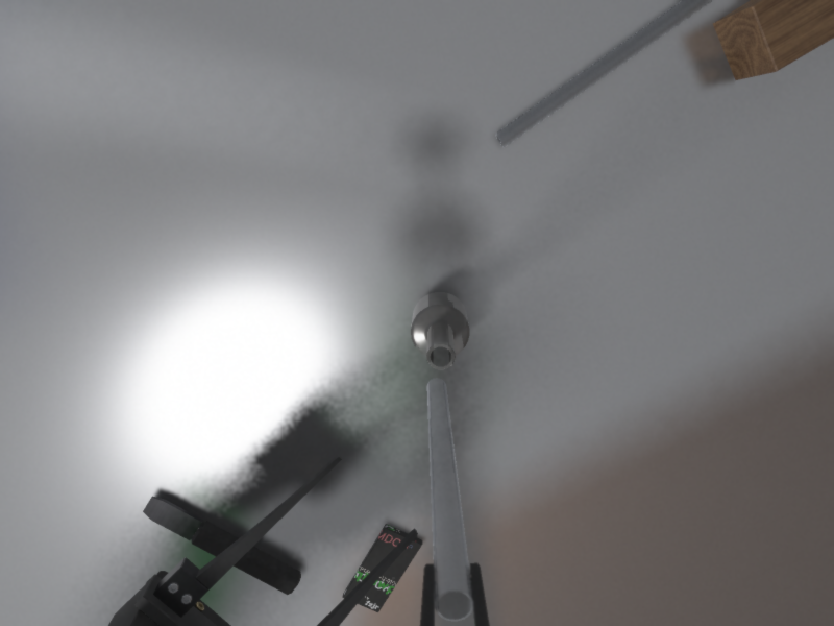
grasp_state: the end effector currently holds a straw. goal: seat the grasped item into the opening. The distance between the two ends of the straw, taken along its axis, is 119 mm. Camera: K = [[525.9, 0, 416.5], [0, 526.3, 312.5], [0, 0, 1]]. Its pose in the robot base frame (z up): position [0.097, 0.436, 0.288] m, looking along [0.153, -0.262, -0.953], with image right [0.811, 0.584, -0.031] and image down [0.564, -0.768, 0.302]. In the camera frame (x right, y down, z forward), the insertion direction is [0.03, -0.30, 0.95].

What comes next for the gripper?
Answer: Move the straw 2.2 mm right and 6.0 mm closer to the camera. Then slide it straight in.
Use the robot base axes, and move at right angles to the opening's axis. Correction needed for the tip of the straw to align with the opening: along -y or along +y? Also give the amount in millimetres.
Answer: 6.1 mm +y
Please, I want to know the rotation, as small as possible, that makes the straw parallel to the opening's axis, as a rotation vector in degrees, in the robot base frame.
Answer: [3, 0, 0]
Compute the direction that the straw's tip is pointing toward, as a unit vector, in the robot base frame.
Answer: [0.00, -0.04, -1.00]
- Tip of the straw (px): [436, 386]
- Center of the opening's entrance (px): [440, 356]
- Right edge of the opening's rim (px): [451, 356]
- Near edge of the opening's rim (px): [440, 346]
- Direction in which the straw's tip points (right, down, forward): [0.00, -0.27, 0.96]
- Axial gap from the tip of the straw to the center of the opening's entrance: 19.6 mm
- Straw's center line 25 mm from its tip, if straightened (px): [437, 414]
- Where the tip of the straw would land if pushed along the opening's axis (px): [436, 368]
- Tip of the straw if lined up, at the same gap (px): [441, 374]
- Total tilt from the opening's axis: 3°
